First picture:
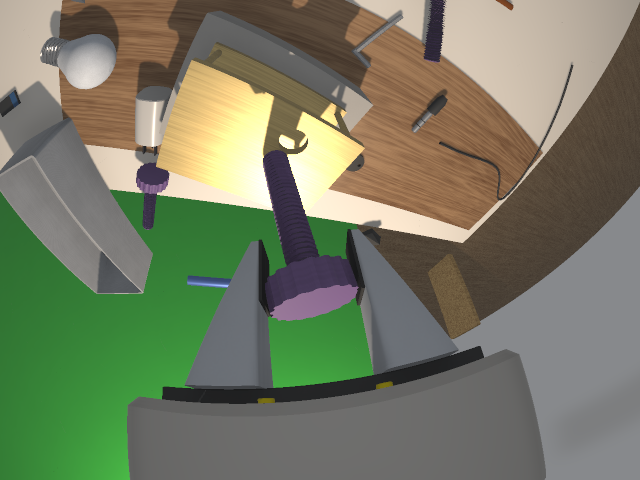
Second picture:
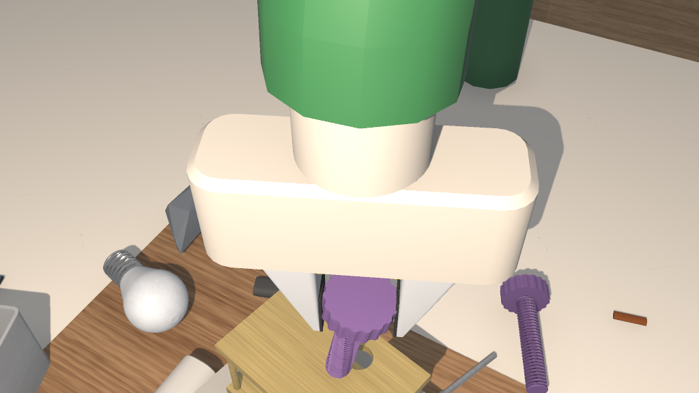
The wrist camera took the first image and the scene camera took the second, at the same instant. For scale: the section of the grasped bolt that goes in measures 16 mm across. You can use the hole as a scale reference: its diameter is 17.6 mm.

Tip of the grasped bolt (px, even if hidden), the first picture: (274, 159)
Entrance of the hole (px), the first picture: (293, 142)
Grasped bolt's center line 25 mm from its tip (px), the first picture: (282, 188)
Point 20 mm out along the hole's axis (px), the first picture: (295, 161)
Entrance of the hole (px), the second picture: (359, 357)
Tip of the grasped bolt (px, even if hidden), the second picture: (337, 366)
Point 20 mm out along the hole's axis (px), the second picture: (359, 339)
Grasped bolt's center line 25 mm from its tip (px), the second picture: (343, 349)
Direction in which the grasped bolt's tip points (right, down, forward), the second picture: [-0.14, 0.57, 0.81]
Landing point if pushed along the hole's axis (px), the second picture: (338, 368)
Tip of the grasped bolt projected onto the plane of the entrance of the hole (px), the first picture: (274, 157)

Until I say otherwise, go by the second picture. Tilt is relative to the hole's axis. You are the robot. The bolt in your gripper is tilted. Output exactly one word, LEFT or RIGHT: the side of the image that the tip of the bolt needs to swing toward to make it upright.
RIGHT

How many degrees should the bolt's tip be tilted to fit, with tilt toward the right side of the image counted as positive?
8°

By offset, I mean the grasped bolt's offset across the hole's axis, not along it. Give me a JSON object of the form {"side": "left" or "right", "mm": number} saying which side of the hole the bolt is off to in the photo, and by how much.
{"side": "left", "mm": 12.9}

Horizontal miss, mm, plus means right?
-12.9 mm

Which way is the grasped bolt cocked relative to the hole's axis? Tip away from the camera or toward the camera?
Away

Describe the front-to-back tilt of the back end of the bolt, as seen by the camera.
Leaning toward the camera

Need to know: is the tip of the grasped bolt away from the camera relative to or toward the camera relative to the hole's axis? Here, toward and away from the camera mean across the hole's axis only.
Toward

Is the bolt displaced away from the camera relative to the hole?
No
